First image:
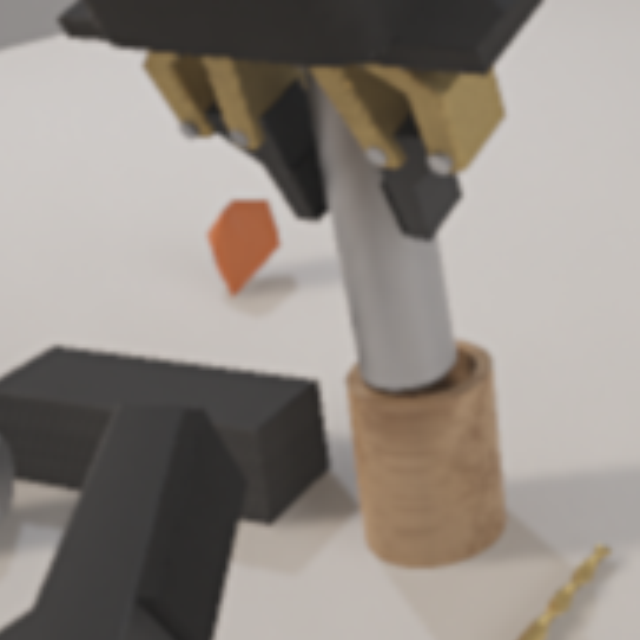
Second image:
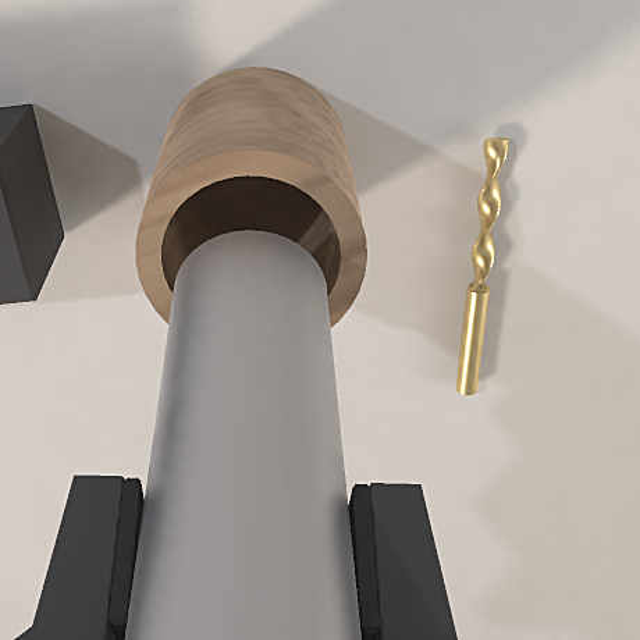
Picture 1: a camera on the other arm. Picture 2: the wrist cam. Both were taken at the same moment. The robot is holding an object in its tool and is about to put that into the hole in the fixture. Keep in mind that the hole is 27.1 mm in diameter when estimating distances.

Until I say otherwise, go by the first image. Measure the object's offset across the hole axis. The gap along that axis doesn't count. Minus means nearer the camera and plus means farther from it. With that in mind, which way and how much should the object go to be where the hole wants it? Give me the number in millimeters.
+3 mm
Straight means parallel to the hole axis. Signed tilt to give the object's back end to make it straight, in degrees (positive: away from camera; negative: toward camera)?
+5°
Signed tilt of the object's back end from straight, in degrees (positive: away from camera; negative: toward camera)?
-5°
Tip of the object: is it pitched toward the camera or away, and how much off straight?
Away, 5°
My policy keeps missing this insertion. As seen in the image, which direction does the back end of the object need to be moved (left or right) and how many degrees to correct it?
Right, 3 degrees
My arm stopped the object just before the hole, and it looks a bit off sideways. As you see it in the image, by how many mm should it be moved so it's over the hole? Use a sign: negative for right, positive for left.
-2 mm
